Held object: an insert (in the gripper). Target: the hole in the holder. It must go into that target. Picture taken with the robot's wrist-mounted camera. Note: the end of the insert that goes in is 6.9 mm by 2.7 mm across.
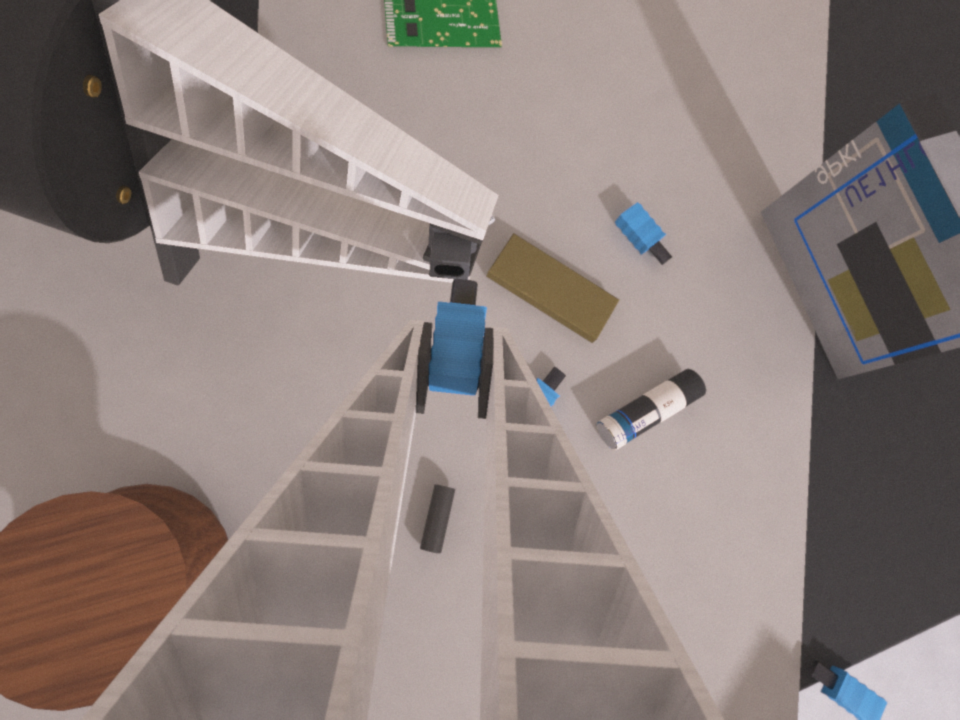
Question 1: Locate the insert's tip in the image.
(465, 282)
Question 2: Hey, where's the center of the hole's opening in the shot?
(449, 270)
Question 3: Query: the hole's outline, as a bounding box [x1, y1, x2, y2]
[435, 265, 463, 276]
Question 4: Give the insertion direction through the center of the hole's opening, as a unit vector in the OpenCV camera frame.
[0.05, -0.79, 0.61]
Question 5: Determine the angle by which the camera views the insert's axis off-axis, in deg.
53
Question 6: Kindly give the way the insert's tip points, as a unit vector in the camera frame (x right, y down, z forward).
[0.08, -0.86, 0.50]
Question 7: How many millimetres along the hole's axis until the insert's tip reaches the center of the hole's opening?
6.1 mm
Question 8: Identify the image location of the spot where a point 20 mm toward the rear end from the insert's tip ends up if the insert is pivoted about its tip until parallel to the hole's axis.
(459, 340)
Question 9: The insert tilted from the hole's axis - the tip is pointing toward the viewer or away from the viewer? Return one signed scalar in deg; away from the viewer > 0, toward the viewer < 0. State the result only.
-8
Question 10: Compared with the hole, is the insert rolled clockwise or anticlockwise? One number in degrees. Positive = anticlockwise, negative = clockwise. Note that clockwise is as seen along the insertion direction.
0
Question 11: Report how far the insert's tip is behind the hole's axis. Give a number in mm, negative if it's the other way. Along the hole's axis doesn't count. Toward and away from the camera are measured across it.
-2.4
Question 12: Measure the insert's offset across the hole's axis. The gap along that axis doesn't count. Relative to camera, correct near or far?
Far
